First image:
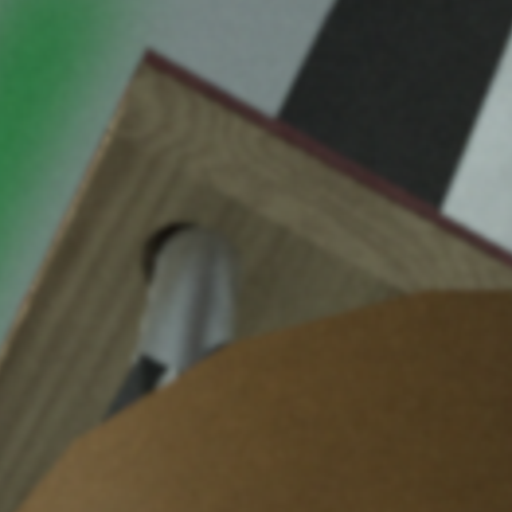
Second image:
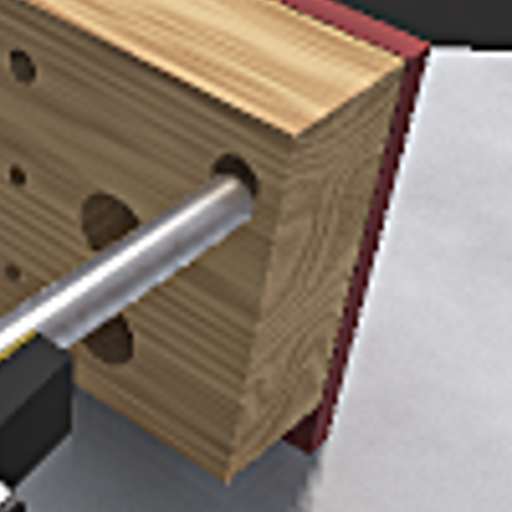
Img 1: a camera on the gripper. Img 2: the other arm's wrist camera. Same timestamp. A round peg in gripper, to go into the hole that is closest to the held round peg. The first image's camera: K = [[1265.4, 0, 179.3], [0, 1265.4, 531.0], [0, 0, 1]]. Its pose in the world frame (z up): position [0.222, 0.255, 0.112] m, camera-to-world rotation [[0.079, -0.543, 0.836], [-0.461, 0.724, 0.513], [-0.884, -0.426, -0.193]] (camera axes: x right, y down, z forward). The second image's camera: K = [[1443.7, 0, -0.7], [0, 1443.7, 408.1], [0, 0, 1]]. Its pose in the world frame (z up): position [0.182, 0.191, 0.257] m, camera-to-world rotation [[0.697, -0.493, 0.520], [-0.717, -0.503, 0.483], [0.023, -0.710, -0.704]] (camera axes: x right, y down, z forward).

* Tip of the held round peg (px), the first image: (199, 267)
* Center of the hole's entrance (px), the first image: (182, 262)
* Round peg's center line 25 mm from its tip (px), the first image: (185, 350)
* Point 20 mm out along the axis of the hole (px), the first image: (169, 325)
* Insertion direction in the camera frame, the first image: [0.08, -0.54, 0.84]
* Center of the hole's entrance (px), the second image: (235, 180)
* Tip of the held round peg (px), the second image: (231, 199)
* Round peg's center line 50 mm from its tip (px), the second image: (52, 320)
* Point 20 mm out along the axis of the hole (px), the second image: (168, 225)
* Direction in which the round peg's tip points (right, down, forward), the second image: [0.70, -0.49, 0.52]
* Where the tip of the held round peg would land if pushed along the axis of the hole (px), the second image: (240, 192)
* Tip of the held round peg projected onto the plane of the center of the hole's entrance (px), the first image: (201, 259)
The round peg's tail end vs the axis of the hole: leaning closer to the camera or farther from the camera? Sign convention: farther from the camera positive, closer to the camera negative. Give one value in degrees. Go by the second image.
0
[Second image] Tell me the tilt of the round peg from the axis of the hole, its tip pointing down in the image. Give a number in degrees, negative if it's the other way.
0
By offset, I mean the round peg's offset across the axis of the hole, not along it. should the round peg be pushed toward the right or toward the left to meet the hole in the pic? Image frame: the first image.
toward the left
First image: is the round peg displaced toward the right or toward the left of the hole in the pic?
toward the right
